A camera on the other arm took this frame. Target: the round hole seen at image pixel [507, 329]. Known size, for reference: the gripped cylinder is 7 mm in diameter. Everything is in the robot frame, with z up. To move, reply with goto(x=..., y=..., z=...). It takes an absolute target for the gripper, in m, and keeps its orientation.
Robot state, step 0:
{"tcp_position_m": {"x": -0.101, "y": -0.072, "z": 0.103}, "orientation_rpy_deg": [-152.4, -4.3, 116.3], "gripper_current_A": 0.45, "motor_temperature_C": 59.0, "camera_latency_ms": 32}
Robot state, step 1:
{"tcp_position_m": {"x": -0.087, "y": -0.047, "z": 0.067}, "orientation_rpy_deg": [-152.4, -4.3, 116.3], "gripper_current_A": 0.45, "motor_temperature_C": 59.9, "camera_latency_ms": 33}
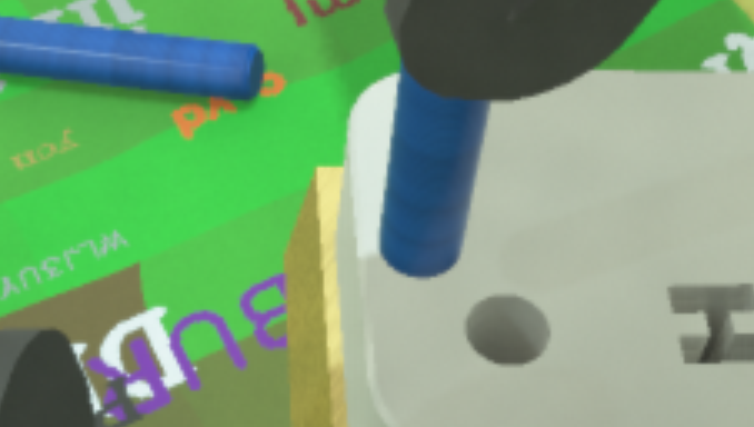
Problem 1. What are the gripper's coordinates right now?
{"x": -0.087, "y": -0.047, "z": 0.067}
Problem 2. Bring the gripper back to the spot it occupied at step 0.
goto(x=-0.101, y=-0.072, z=0.103)
